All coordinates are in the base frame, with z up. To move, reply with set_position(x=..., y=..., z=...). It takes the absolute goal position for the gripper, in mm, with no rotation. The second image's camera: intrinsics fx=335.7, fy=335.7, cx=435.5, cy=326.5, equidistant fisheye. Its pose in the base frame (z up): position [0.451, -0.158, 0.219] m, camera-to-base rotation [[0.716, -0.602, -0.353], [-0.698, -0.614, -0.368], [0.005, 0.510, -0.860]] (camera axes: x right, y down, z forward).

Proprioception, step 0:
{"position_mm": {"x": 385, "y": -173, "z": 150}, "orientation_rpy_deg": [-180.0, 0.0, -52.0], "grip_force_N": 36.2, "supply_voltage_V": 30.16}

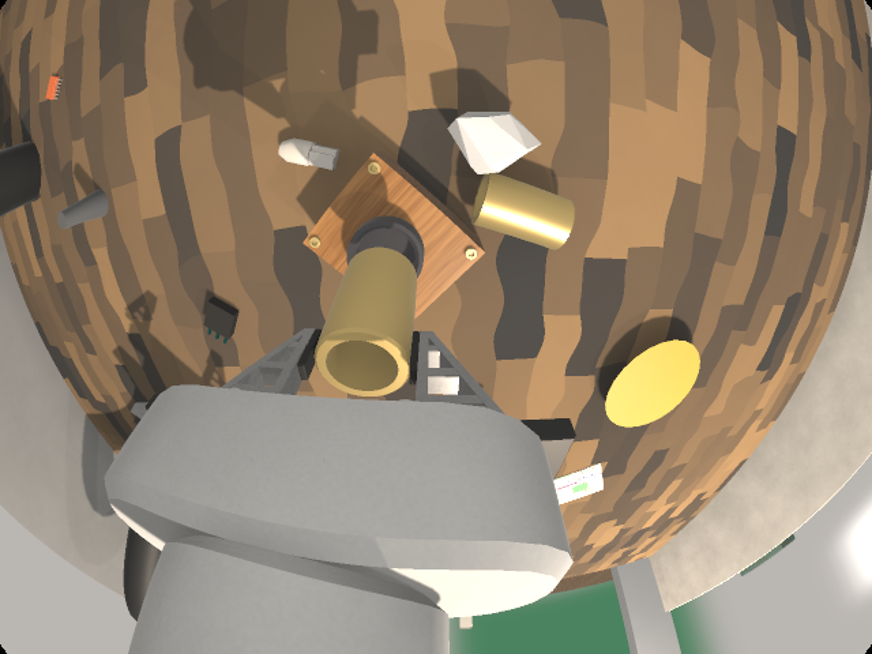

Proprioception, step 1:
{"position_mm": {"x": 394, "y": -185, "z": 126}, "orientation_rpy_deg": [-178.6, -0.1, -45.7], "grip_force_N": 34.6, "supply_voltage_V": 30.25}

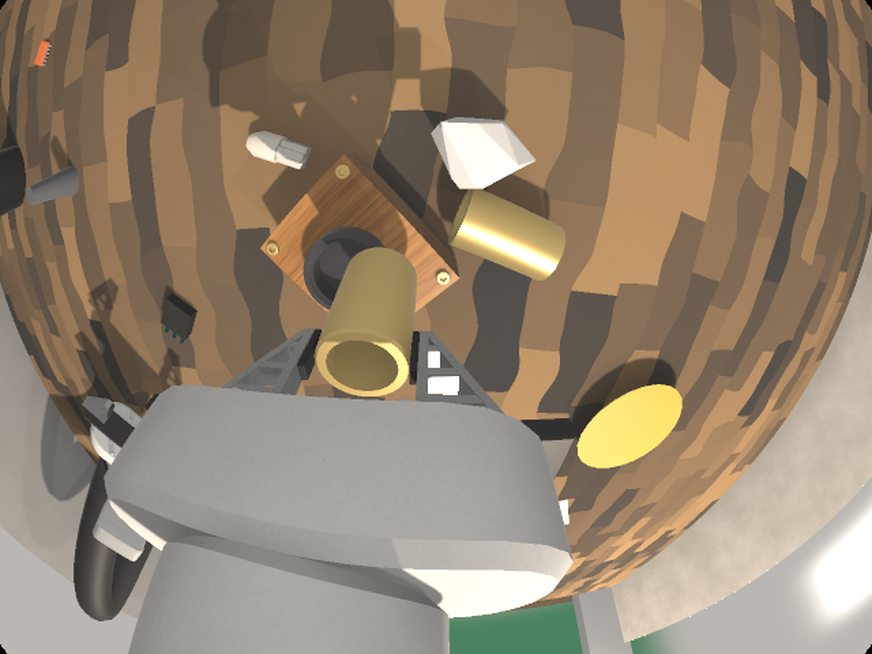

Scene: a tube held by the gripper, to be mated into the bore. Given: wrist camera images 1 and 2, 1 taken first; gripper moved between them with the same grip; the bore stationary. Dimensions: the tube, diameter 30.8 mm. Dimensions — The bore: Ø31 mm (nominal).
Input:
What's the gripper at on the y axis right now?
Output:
-185
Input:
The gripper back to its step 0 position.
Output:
set_position(x=385, y=-173, z=150)
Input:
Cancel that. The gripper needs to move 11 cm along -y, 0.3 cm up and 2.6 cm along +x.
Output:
set_position(x=420, y=-295, z=129)
